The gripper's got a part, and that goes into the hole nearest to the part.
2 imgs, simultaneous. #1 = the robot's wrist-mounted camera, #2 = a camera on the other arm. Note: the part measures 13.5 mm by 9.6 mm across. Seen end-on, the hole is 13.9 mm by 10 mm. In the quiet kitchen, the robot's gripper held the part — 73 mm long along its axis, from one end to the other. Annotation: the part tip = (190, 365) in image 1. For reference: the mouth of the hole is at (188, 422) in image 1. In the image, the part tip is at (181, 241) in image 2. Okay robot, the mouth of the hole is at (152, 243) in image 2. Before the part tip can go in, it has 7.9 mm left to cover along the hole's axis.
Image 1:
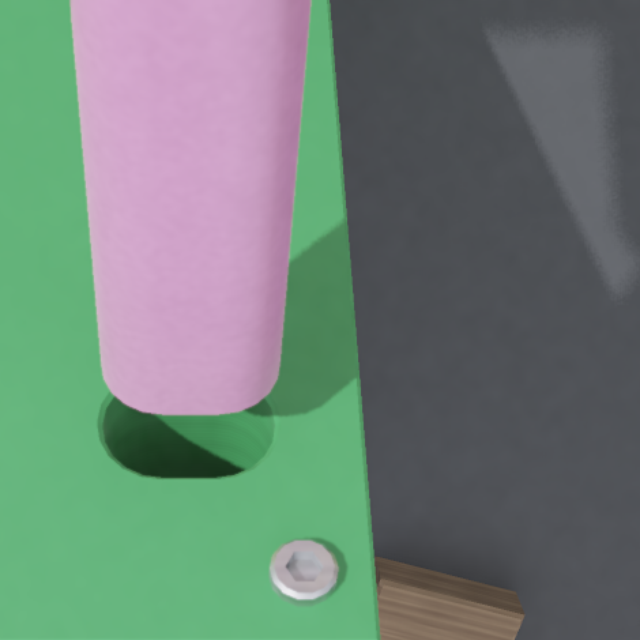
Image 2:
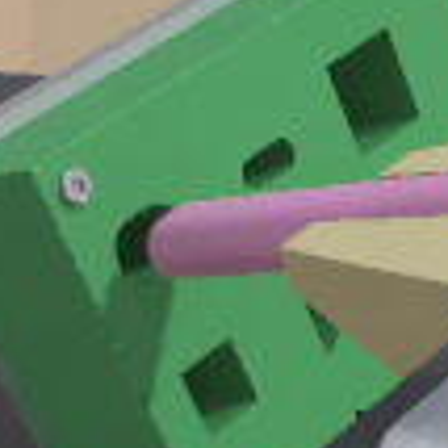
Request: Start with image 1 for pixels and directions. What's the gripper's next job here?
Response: It's lined up and straight, so push it straight in.
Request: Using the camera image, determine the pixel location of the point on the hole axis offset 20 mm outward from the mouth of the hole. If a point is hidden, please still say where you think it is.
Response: (188, 262)
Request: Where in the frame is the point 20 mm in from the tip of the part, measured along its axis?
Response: (190, 183)
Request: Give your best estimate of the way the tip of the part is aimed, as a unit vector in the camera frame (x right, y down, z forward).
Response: [0.00, 0.56, 0.83]
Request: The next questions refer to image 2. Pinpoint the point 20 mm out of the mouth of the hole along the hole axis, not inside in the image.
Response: (231, 236)
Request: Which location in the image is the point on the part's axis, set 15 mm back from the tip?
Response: (242, 236)
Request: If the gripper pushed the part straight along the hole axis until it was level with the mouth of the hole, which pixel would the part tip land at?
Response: (151, 244)
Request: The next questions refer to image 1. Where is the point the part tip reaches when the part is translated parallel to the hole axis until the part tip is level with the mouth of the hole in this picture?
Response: (190, 422)
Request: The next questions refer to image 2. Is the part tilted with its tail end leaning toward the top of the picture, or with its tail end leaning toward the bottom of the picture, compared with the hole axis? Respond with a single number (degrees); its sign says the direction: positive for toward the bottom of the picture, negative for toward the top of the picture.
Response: 0
